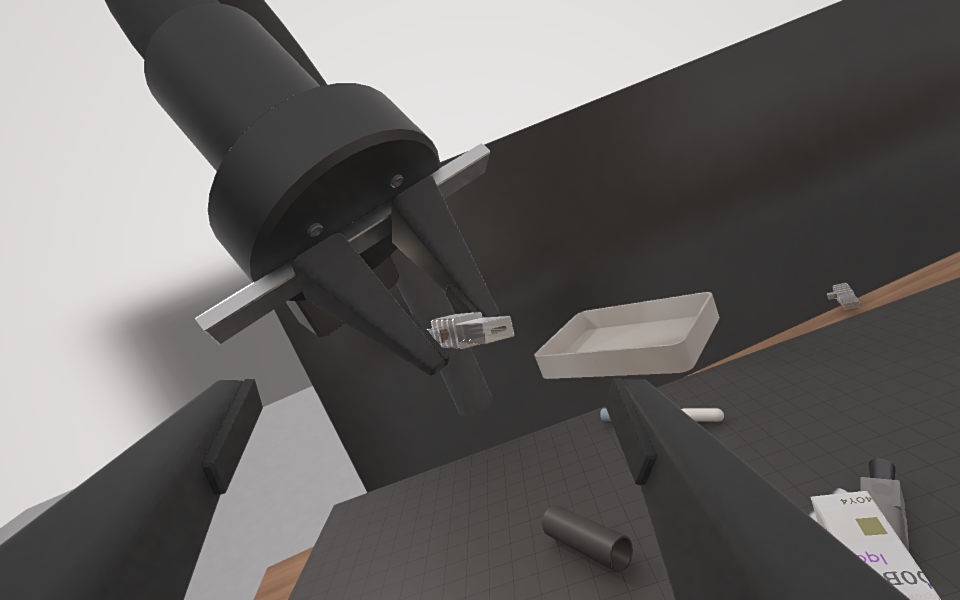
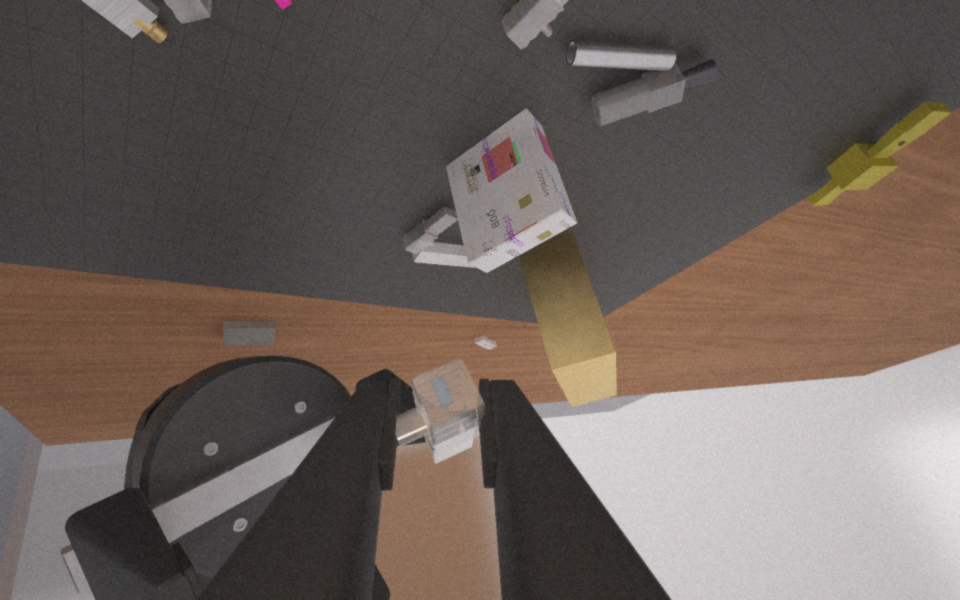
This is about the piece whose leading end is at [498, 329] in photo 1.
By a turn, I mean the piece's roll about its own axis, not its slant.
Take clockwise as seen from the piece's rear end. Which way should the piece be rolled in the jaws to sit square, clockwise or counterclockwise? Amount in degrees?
24° clockwise
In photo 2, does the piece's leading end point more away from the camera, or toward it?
Away
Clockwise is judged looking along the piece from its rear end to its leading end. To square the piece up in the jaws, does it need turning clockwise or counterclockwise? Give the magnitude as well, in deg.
24° clockwise
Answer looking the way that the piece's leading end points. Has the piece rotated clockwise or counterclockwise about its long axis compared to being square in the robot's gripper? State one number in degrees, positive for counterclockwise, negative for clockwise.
24
